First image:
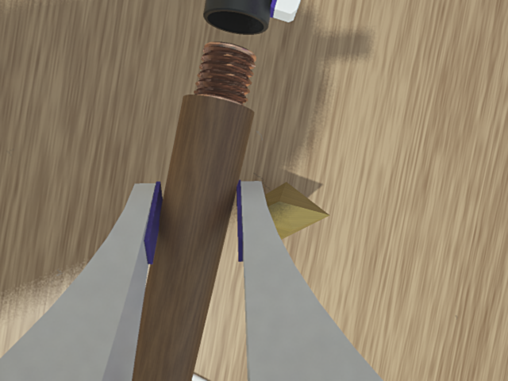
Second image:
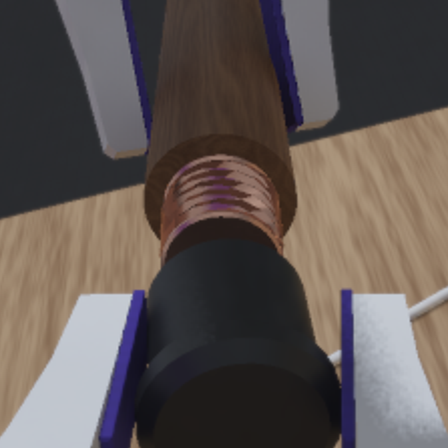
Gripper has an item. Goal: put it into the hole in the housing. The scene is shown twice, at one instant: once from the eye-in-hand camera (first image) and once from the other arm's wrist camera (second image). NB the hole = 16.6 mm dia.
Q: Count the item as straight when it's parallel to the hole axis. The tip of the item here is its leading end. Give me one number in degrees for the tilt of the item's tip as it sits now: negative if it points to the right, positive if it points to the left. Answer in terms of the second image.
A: +3°

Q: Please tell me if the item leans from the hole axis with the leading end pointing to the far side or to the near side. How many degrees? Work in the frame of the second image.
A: 0°

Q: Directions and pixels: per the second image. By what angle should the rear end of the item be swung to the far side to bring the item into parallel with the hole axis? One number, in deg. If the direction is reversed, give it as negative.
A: 0

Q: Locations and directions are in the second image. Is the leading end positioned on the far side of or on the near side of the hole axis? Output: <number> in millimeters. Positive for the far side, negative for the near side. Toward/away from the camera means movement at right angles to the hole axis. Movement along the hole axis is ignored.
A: -0.2
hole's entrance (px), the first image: (235, 23)
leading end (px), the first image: (230, 51)
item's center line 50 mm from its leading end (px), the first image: (193, 221)
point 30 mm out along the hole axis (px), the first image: (219, 125)
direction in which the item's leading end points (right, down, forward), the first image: [0.21, -0.98, 0.03]
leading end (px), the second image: (222, 265)
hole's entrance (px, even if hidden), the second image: (226, 304)
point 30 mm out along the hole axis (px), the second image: (210, 184)
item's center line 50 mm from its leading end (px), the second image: (218, 95)
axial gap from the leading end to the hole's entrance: 8.4 mm
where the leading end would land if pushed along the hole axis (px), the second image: (227, 303)
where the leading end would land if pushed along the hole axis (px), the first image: (235, 22)
